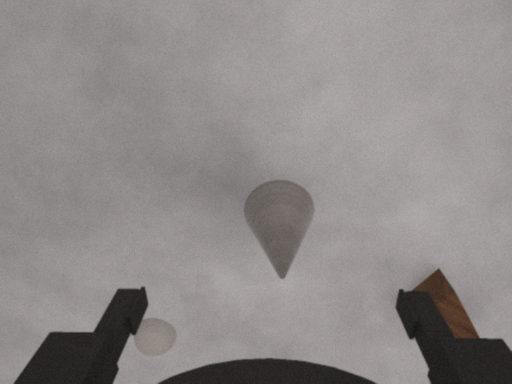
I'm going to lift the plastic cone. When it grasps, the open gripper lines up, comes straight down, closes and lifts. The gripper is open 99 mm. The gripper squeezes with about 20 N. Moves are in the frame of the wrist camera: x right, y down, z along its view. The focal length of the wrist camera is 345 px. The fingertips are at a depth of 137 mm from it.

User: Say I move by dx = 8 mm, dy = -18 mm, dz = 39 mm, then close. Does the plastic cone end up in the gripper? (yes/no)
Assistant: no

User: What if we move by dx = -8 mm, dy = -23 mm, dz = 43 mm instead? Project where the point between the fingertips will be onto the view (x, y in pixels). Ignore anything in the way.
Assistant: (251, 227)

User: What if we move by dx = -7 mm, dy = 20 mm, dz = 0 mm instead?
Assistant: (252, 347)

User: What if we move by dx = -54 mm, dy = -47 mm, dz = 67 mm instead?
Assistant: (174, 182)

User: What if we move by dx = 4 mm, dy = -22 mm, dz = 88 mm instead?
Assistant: (271, 222)
